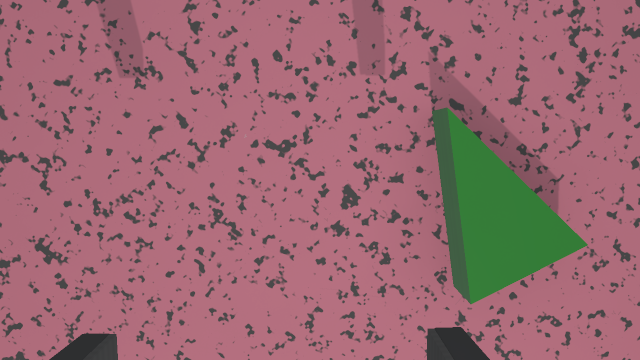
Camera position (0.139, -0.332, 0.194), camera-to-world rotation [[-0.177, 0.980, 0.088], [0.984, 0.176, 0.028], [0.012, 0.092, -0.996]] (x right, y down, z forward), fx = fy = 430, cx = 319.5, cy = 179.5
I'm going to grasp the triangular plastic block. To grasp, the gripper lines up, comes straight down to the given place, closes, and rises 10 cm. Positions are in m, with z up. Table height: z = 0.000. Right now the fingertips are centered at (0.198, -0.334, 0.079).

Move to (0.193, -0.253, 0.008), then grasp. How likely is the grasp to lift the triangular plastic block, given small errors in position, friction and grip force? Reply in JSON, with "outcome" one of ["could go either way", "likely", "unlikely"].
{"outcome": "could go either way"}

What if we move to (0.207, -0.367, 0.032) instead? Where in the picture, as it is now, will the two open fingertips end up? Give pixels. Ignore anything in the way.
(82, 299) and (305, 295)

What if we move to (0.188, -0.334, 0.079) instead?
(123, 318) and (433, 312)

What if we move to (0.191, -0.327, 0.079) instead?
(146, 332) and (456, 326)
